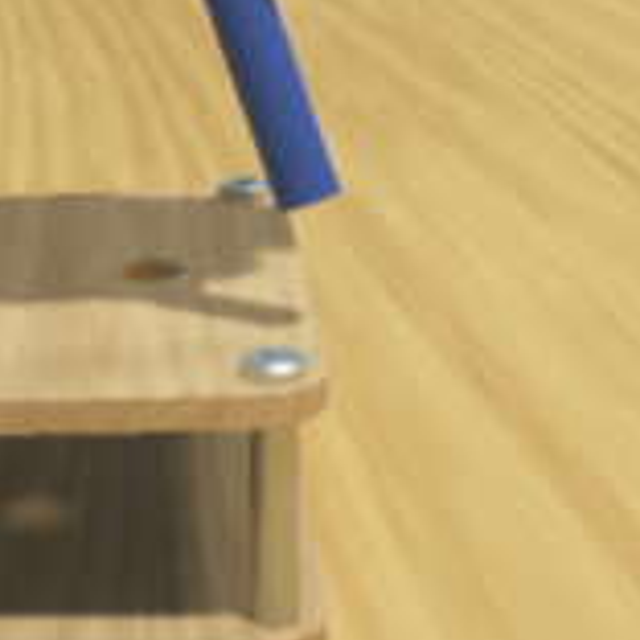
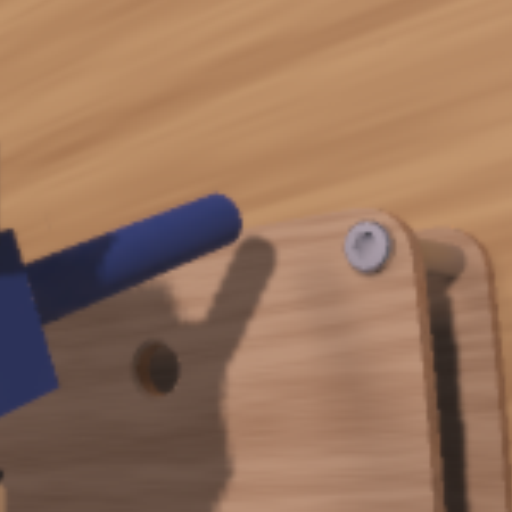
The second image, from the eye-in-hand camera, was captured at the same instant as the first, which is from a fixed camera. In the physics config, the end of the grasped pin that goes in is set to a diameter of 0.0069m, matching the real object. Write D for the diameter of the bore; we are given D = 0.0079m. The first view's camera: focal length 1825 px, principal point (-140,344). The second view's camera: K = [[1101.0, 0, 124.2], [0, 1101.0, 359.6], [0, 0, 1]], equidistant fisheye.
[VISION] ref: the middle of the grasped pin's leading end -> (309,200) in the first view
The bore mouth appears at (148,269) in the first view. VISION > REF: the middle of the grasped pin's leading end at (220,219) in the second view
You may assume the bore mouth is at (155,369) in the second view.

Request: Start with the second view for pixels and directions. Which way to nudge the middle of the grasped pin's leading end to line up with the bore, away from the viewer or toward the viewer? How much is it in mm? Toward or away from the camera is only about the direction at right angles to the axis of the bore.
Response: Away, 20 mm

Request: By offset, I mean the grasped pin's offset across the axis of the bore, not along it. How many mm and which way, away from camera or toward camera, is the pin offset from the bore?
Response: 20 mm toward the camera.

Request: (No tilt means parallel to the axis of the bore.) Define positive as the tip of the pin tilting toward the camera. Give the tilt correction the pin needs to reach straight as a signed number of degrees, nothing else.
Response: -4

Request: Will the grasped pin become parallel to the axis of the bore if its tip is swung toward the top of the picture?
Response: No

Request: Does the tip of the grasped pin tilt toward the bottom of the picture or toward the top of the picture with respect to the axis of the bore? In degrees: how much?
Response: Up, 19°
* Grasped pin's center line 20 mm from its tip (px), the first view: (246,21)
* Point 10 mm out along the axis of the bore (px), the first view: (145,189)
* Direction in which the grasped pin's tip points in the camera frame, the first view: [0.36, 0.92, 0.15]
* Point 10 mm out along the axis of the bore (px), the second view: (112,371)
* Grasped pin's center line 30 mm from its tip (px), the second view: (53,287)
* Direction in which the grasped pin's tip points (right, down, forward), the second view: [0.66, -0.33, 0.68]
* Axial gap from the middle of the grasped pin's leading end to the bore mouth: 14 mm
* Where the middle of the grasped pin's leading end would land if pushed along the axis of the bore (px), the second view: (277,229)
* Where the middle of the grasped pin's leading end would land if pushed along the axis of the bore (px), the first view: (309,327)

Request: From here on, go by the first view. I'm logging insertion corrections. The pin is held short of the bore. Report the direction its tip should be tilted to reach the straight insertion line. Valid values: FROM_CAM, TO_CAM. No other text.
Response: FROM_CAM

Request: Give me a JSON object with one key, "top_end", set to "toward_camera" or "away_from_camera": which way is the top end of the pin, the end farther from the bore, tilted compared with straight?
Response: {"top_end": "away_from_camera"}
